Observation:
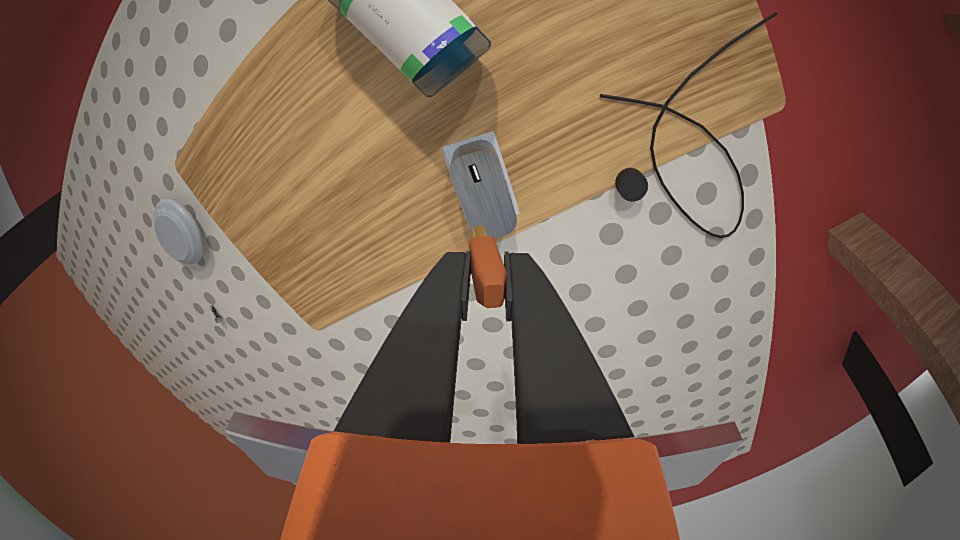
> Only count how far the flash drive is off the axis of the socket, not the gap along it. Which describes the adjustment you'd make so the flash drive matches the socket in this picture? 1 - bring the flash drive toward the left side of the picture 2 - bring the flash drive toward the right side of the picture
1
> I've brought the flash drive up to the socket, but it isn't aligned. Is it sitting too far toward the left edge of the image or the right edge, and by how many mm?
The right edge, 1.1 mm
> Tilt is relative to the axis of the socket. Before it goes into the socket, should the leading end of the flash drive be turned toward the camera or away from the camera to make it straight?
toward
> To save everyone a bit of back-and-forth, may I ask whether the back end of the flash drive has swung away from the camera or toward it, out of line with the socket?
Toward
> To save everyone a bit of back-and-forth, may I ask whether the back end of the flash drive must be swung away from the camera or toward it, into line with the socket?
Away
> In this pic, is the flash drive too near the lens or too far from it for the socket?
Too far
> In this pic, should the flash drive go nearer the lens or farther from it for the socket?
Nearer
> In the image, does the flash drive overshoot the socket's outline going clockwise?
Yes.
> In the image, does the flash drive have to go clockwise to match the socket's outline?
No.
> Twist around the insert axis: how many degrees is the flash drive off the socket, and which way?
18°, clockwise
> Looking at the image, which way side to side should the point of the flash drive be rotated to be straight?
Right
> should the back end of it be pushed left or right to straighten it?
left
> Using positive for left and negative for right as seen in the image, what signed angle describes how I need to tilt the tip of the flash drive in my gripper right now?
-6°
